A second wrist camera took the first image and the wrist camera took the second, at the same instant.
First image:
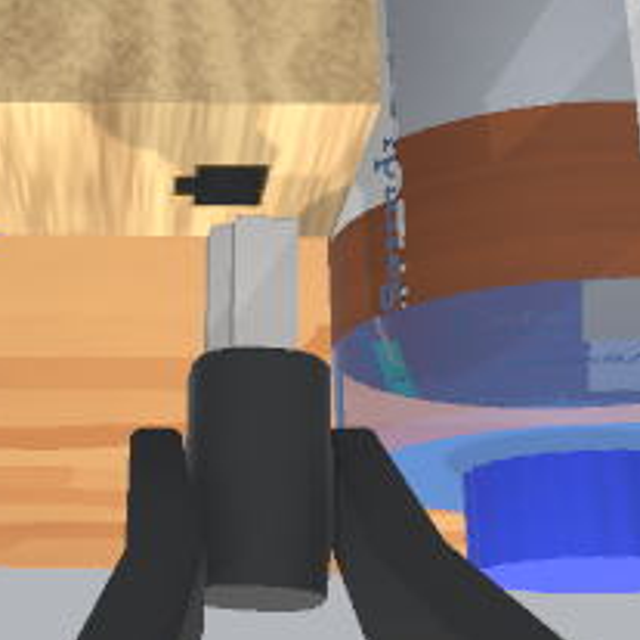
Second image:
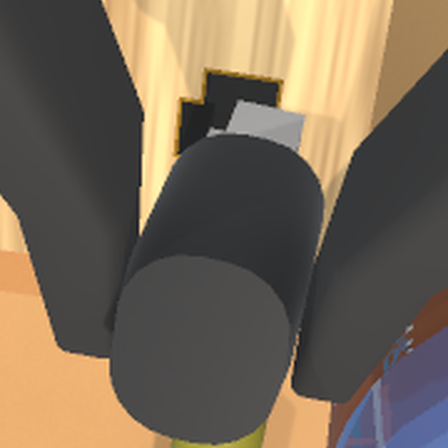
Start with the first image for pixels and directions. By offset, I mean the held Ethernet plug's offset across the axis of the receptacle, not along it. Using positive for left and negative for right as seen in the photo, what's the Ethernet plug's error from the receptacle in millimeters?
-3.1 mm

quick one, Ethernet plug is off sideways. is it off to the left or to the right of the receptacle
to the right

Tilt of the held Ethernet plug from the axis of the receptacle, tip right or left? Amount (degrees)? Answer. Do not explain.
Right, 2 deg

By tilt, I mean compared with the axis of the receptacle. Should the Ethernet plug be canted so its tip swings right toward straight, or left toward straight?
Left

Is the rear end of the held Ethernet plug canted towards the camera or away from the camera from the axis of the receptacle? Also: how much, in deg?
Towards, 1 deg

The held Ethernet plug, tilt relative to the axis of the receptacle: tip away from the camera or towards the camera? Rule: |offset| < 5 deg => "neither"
neither

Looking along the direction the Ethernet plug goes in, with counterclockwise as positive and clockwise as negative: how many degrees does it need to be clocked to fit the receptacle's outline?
3°
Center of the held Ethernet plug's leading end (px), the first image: (259, 234)
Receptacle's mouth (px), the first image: (229, 186)
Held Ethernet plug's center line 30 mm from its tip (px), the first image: (257, 512)
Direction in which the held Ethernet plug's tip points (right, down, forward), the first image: [0.06, -0.92, 0.38]
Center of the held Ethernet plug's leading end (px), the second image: (261, 163)
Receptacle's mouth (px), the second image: (236, 136)
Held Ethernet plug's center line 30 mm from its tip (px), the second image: (214, 302)
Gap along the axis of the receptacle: 5.6 mm
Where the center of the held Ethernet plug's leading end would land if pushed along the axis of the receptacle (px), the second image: (266, 141)
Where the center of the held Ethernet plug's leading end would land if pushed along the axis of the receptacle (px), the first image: (258, 186)
